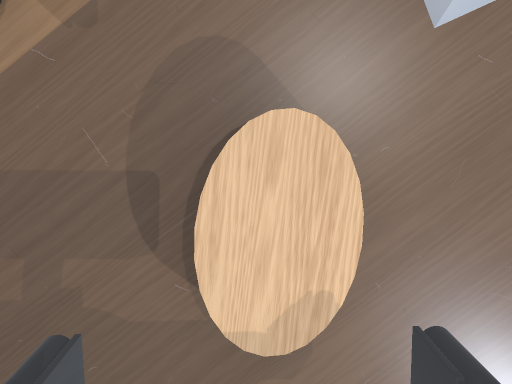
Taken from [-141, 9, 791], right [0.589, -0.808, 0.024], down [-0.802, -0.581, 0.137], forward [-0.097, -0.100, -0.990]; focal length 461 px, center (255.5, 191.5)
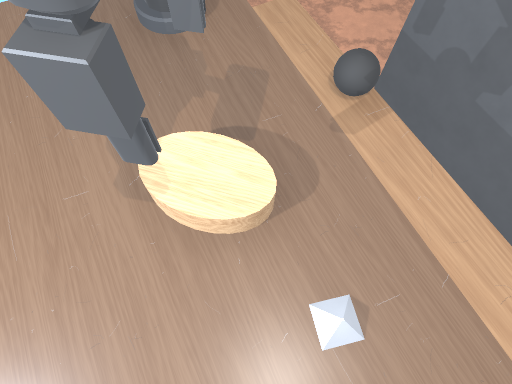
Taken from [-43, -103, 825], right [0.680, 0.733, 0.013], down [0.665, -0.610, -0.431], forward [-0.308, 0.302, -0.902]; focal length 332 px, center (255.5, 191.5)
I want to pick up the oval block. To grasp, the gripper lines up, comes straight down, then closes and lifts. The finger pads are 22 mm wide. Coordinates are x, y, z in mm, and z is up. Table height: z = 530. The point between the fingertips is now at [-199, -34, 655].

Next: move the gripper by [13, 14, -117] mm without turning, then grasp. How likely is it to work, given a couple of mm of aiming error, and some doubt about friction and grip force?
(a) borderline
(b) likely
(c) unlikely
c

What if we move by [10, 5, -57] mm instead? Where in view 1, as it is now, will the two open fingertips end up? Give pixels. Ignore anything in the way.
[132, 275] and [369, 270]

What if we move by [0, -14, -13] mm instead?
[132, 371] and [429, 363]

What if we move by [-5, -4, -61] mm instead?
[132, 309] and [361, 304]

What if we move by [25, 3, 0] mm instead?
[121, 300] and [453, 293]

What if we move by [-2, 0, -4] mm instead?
[85, 365] and [403, 358]
